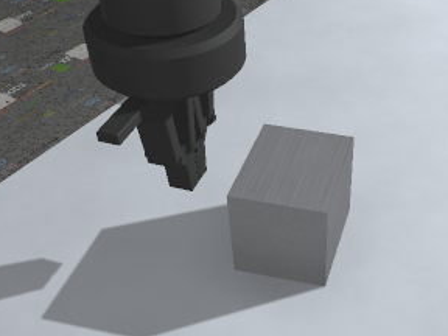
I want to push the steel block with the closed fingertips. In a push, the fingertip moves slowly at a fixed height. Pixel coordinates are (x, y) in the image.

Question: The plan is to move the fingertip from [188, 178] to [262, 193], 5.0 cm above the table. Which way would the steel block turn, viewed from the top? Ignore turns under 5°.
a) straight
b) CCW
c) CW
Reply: b
